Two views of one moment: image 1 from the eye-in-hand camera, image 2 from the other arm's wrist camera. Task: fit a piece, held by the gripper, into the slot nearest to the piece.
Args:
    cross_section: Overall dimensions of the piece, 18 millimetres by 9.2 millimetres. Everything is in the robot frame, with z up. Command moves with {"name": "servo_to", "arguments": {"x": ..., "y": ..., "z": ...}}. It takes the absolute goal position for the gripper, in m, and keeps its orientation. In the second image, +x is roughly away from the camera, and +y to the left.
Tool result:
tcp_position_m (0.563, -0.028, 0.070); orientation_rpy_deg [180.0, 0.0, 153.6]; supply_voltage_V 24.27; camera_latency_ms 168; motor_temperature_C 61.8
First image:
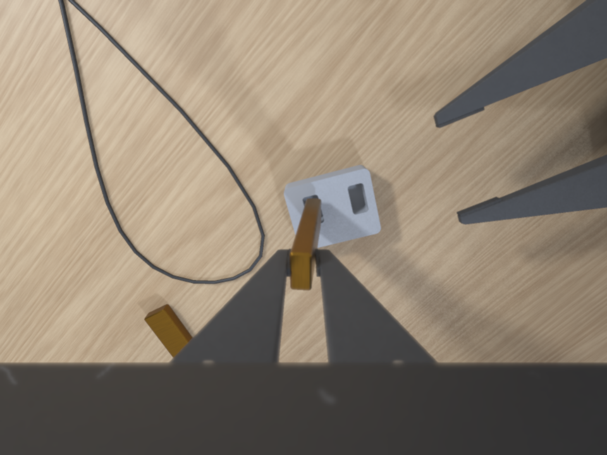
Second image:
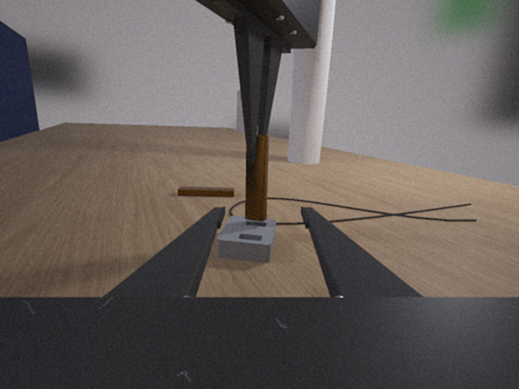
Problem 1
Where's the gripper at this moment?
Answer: (0.563, -0.028, 0.070)

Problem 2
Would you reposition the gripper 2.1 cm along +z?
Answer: {"name": "servo_to", "arguments": {"x": 0.563, "y": -0.028, "z": 0.091}}
